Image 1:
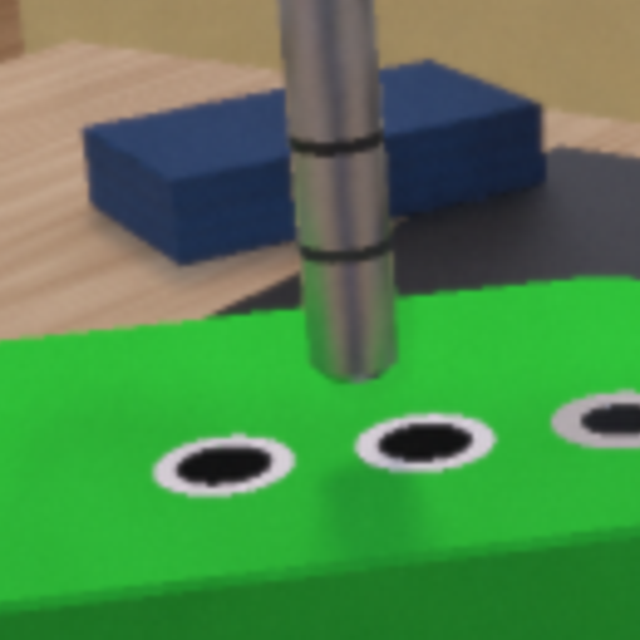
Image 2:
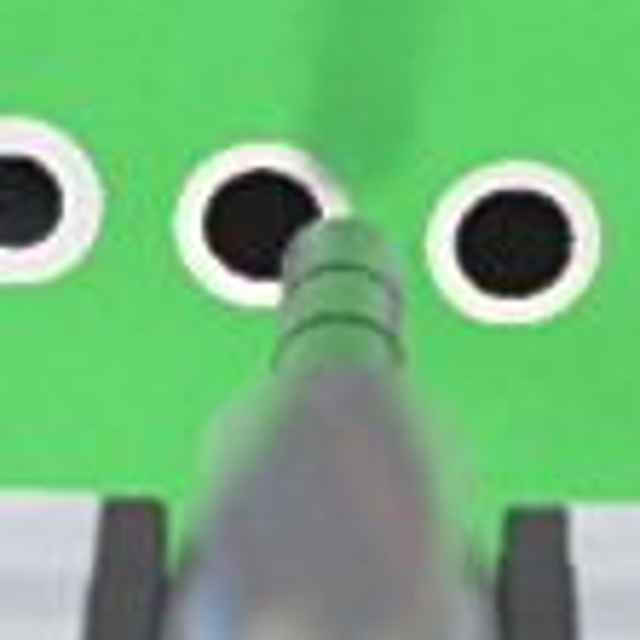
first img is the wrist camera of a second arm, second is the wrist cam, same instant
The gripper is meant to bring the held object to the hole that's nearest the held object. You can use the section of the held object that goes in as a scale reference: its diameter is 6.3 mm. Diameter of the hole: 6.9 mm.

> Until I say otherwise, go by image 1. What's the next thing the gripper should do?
Move the held object 4 mm right. Then push it straight in.
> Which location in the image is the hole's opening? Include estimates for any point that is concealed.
(425, 442)
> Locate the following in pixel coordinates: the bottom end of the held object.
(355, 371)
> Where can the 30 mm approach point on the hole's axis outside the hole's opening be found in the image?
(396, 25)
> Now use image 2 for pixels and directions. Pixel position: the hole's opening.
(262, 225)
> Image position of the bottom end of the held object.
(341, 266)
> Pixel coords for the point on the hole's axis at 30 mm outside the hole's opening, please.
(233, 428)
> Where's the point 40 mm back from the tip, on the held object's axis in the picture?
(331, 603)
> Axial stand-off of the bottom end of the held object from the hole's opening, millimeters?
6 mm
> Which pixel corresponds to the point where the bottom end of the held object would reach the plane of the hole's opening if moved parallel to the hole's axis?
(342, 233)
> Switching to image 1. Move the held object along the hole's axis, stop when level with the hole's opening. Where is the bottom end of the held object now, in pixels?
(361, 449)
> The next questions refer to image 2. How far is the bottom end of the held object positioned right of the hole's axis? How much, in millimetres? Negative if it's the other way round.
5
